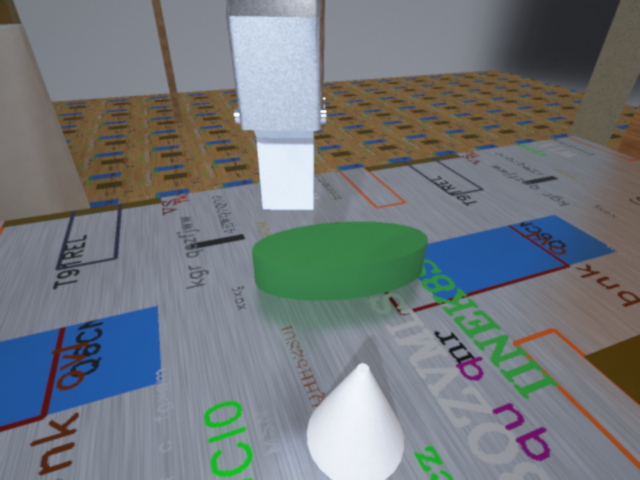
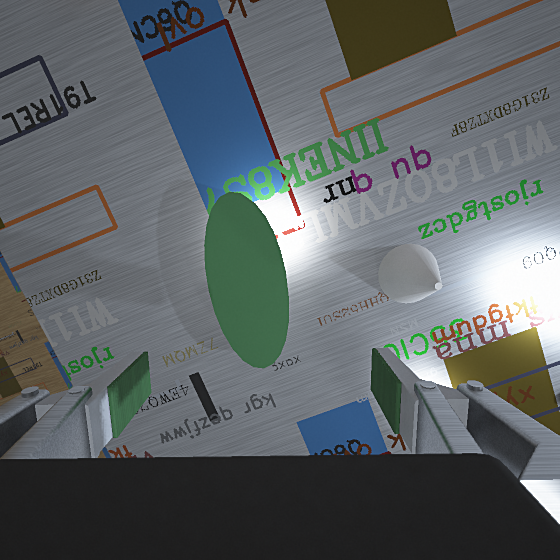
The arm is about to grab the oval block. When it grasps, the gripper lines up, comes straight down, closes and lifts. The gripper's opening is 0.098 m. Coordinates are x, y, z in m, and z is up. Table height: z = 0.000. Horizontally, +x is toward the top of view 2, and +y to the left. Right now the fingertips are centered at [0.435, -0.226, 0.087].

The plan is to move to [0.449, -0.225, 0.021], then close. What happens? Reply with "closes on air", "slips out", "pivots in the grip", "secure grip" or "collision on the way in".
secure grip

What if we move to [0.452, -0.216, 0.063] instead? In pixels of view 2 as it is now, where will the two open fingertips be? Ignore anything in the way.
[146, 320] and [339, 317]

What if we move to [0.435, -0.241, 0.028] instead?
[210, 329] and [369, 327]

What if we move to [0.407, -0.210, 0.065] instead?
[139, 403] and [326, 401]

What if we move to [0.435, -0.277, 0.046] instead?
[268, 340] and [442, 337]
